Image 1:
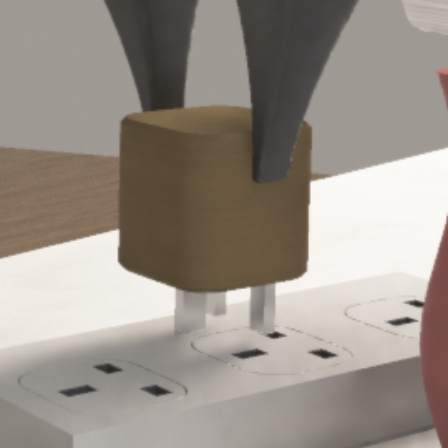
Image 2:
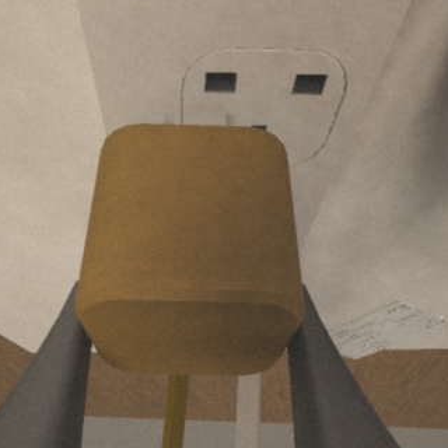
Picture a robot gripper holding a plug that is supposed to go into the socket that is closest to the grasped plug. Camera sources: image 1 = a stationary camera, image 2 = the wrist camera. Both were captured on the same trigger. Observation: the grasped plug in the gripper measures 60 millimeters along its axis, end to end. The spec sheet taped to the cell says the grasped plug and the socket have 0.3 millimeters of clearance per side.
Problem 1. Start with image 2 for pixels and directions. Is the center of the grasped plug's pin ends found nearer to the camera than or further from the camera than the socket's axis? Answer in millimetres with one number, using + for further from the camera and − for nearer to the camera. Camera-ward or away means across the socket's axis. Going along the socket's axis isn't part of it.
5.9
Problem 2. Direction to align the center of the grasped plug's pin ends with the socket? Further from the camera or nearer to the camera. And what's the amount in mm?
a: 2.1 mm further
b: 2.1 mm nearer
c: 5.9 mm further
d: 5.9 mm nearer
d
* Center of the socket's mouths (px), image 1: (270, 349)
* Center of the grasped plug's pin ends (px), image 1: (211, 327)
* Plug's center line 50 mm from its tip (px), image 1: (214, 153)
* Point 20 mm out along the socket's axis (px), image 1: (272, 279)
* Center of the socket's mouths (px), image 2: (258, 116)
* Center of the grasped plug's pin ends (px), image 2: (194, 147)
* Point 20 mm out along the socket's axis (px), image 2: (263, 173)
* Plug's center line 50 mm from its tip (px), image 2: (190, 306)
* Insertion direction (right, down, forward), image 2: [0.01, -0.90, 0.44]
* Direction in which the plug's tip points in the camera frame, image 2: [0.02, -0.89, 0.45]
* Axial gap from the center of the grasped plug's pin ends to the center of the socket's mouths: 3.3 mm
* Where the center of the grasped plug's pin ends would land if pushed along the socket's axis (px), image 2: (194, 139)
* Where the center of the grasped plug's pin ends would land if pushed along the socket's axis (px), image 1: (210, 338)
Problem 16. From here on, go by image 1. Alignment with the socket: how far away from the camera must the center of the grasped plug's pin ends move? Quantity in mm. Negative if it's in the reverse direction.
-8.3
